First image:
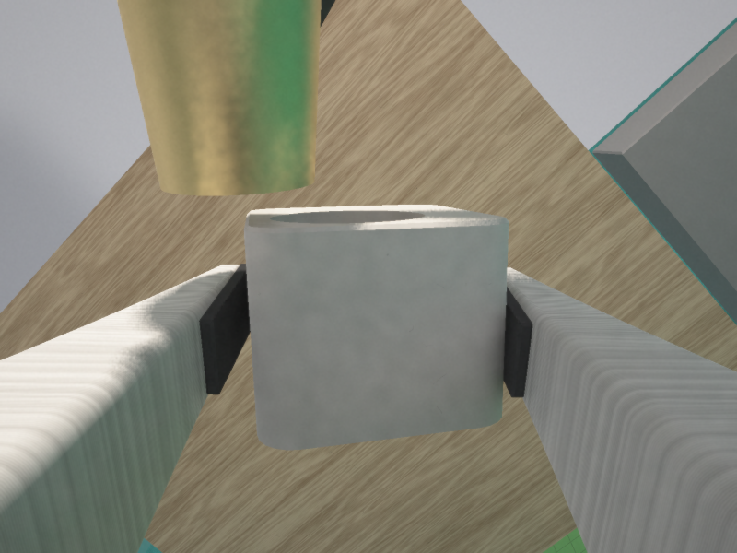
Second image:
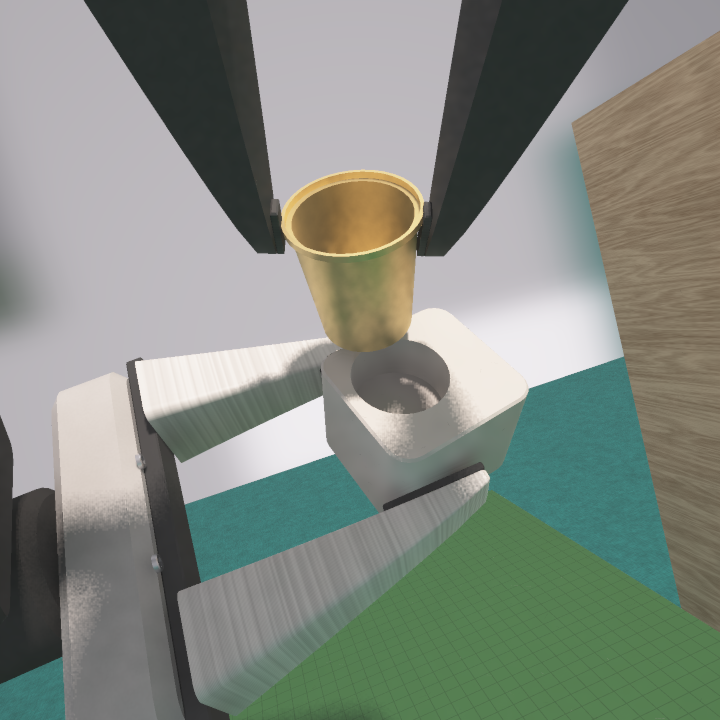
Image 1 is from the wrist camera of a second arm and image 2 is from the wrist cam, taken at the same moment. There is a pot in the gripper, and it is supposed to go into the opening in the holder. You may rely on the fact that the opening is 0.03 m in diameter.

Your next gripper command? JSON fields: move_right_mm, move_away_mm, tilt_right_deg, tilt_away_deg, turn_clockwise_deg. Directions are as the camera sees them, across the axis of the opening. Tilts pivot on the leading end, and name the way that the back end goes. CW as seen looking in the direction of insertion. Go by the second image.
{"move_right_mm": 11.0, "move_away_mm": -16.9, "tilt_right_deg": 6, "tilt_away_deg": 3, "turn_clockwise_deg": 0}
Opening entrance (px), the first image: [348, 216]
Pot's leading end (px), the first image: [239, 183]
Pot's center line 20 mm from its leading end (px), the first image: [229, 68]
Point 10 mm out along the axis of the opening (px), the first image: [346, 163]
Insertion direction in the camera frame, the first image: [0.02, 0.98, 0.20]
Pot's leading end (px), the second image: [367, 318]
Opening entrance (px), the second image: [400, 374]
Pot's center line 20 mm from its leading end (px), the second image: [360, 269]
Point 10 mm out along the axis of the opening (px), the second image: [402, 351]
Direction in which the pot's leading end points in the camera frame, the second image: [0.11, 0.64, 0.76]
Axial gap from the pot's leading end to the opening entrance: 6.6 mm
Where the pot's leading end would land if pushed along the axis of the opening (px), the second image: [366, 333]
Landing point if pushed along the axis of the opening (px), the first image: [242, 219]
